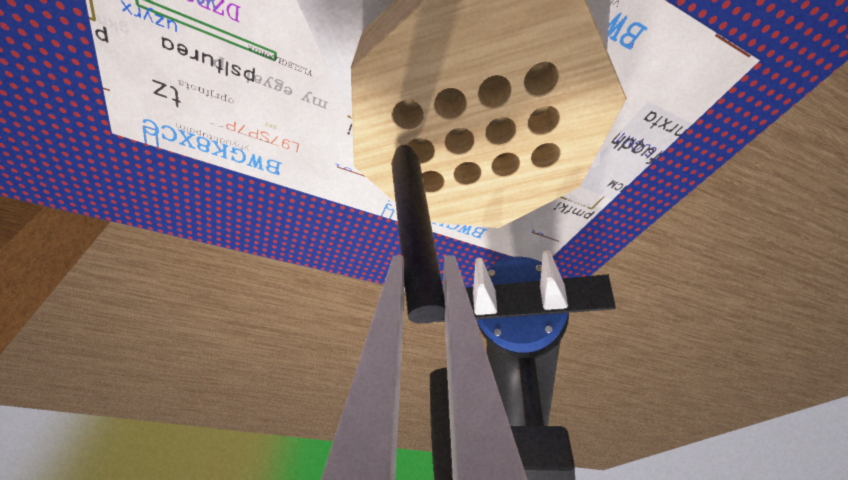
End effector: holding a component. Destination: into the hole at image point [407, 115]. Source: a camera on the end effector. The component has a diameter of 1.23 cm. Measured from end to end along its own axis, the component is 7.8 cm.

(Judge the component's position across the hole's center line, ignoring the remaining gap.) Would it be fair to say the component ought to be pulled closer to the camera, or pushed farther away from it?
pulled
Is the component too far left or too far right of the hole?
left
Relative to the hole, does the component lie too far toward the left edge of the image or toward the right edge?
It lies too far toward the left edge.
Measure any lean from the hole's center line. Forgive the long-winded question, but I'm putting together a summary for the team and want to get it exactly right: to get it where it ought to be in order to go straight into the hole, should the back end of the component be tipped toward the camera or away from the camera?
Toward
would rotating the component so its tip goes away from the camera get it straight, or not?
yes
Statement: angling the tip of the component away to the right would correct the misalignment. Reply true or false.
true
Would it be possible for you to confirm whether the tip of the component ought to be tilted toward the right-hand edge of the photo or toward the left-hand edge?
It ought to be tilted toward the right-hand edge.
